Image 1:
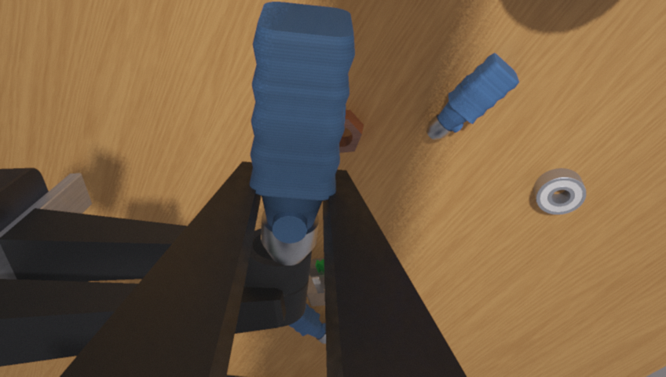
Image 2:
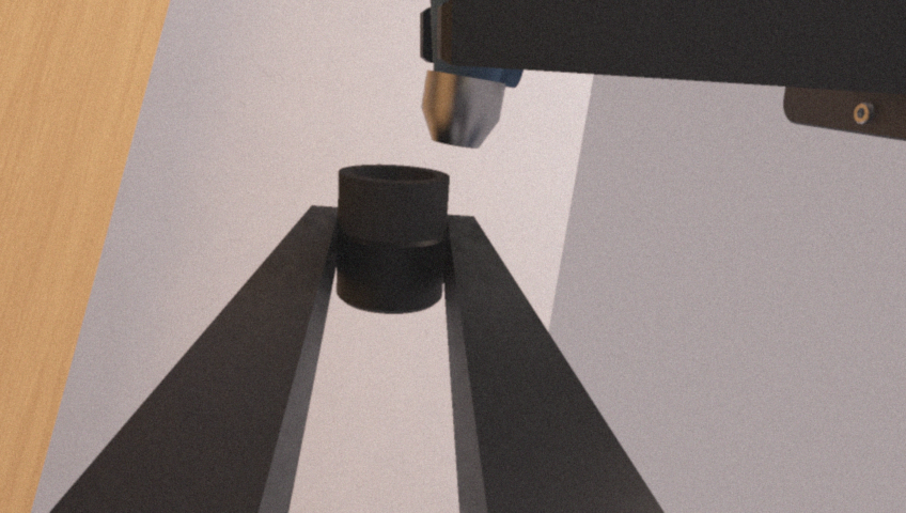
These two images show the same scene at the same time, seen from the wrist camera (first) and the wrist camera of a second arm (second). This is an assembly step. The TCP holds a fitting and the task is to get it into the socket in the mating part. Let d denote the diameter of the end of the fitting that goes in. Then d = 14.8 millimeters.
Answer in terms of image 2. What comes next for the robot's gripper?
Swing the fitting's back end 6 degrees to the left, pivoting on its tip. Shift the fitting 10.9 mm to the left and 4.8 mm toward the viewer. Then guide it straight in.
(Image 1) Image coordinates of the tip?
(287, 253)
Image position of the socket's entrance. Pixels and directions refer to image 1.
(278, 245)
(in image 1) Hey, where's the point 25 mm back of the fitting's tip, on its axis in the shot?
(293, 177)
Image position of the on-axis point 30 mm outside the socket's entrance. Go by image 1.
(284, 153)
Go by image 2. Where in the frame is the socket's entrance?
(394, 173)
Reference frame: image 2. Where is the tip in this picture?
(455, 143)
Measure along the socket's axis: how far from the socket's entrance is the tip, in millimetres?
5.5 mm
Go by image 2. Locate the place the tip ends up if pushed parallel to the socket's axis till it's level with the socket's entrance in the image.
(453, 172)
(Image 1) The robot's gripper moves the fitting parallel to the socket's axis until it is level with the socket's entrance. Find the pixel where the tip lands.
(286, 269)
